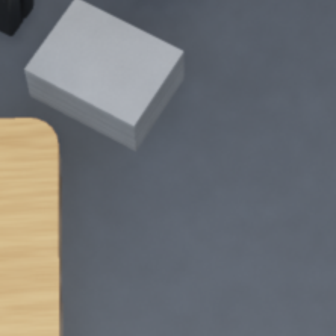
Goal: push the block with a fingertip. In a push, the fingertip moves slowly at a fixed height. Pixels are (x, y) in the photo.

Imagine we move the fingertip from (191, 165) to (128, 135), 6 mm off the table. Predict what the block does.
It slides, and turns clockwise by about 10° (seen from above).
